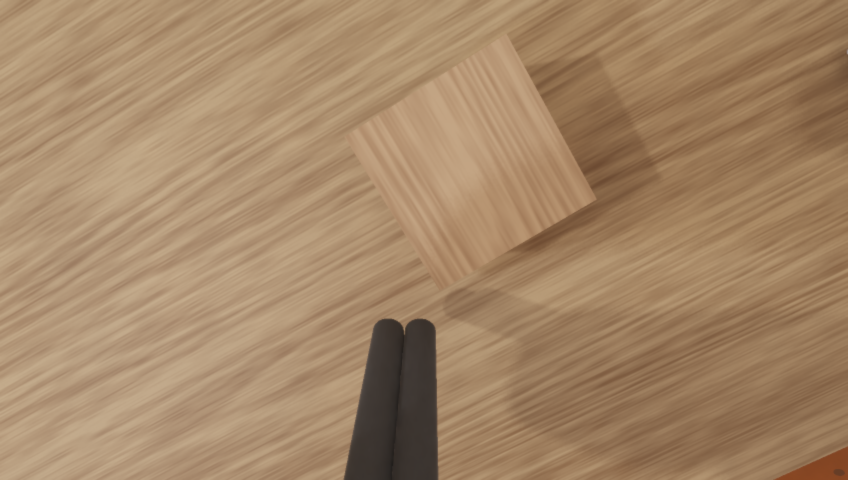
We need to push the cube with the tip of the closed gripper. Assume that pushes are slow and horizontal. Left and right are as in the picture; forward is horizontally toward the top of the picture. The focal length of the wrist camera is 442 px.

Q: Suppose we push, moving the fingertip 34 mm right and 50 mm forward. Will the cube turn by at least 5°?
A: Yes

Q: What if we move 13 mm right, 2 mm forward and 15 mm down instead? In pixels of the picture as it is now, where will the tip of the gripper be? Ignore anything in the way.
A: (438, 313)
